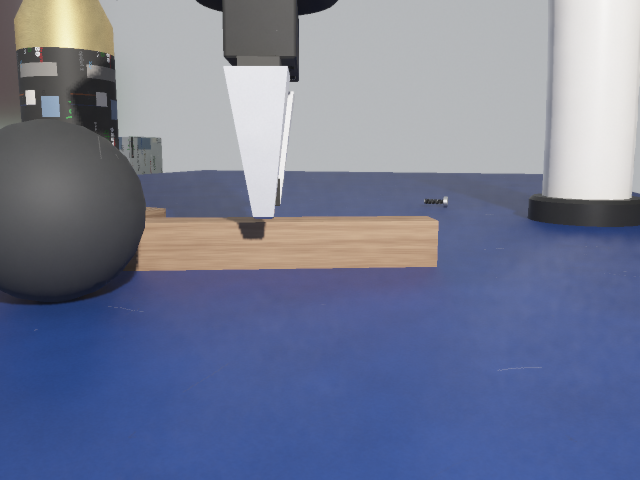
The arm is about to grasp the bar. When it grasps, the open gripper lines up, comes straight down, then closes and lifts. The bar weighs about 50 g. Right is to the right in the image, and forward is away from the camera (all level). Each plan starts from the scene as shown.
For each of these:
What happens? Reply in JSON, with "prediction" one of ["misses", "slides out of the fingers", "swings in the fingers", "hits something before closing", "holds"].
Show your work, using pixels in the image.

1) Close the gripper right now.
Open fingertips: [272, 205] and [263, 218]
Their height above the table: 2.7 cm
Way in: clear.
Between the pads: nothing. They close 0.4 cm short of it.
Answer: {"prediction": "misses"}

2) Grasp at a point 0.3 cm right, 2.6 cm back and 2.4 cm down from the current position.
Open fingertips: [274, 258] and [266, 284]
Their height above the table: 0.3 cm
Way in: a finger hits the bar at [266, 219].
Answer: {"prediction": "hits something before closing"}

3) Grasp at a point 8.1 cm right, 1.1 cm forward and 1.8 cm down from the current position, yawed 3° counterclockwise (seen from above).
Open fingertips: [412, 235] and [441, 254]
Their height above the table: 0.9 cm
Way in: clear.
The fingers overlap it by 1.4 cm from their tips.
Width at the pads: 2.1 cm
Once gripped, the pads press on it head-on.
Weight: about 50 g
Center of mass: [272, 242], 8.0 cm horizontally from the middle of where it's gripped
The pads can hold that.
Answer: {"prediction": "holds"}

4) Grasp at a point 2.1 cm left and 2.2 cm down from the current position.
Open fingertips: [235, 245] and [218, 266]
Their height above the table: 0.5 cm
Way in: clear.
The fingers overlap it by 1.8 cm from their tips.
Width at the pads: 2.1 cm
Once gripped, the pads press on it head-on.
Weight: about 50 g
Center of mass: [272, 242], 2.3 cm horizontally from the middle of where it's gripped
The pads can hold that.
Answer: {"prediction": "holds"}

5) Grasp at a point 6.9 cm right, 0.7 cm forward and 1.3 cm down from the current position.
Open fingertips: [394, 227] and [413, 243]
Their height above the table: 1.5 cm
Way in: clear.
The fingers overlap it by 0.8 cm from their tips.
Width at the pads: 2.2 cm
Once gripped, the pads press on it head-on.
Weight: about 50 g
Center of mass: [272, 242], 6.7 cm horizontally from the middle of where it's gripped
The pads can hold that.
Answer: {"prediction": "holds"}
